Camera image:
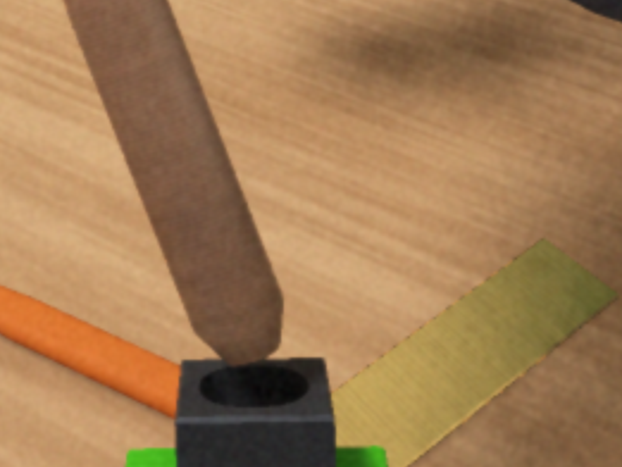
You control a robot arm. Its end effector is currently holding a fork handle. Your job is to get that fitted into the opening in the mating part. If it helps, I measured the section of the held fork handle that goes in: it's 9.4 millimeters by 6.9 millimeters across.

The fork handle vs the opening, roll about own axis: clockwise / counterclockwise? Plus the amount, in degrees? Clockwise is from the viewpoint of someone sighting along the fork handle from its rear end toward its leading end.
clockwise, 14°
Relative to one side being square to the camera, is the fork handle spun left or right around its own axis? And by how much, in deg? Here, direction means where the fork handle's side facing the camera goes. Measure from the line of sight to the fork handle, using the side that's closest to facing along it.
left, 23°
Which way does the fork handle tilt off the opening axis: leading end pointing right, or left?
right
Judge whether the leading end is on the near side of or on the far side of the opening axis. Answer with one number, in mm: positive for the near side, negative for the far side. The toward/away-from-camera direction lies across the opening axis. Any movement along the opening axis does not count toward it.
2.0
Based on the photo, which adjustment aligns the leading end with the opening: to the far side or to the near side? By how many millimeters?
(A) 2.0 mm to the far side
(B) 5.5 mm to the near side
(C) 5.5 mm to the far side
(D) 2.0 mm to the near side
A
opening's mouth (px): [253, 385]
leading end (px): [253, 351]
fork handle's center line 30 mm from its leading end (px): [139, 62]
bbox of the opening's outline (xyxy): [199, 365, 308, 407]
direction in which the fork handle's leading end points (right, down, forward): [0.36, 0.93, 0.08]
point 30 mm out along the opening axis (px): [244, 85]
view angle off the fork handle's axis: 67°
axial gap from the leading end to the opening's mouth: 4.5 mm
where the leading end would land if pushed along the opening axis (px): [254, 395]
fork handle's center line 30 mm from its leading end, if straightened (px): [244, 43]
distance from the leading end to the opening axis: 2.0 mm
